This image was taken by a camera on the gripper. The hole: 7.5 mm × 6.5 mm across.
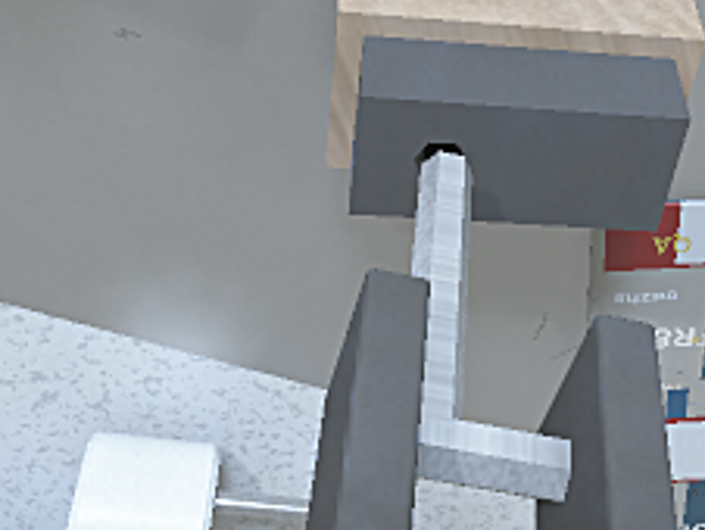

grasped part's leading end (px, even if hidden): [447, 168]
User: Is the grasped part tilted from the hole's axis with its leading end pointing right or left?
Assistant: right
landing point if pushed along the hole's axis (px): [446, 133]
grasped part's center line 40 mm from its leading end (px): [428, 441]
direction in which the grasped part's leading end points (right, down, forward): [0.01, -0.57, 0.82]
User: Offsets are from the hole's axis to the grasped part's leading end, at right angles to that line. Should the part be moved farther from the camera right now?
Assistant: Yes
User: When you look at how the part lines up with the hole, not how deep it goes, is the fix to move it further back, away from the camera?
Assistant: Yes
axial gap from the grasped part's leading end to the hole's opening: 6.6 mm
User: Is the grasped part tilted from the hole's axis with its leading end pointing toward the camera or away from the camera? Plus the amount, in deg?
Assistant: away, 0.5°
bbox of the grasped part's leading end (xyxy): [425, 152, 468, 183]
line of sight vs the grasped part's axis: 43.7°
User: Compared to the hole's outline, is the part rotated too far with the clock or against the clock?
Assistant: with
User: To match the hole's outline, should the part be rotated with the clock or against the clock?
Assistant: against
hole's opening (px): [440, 161]
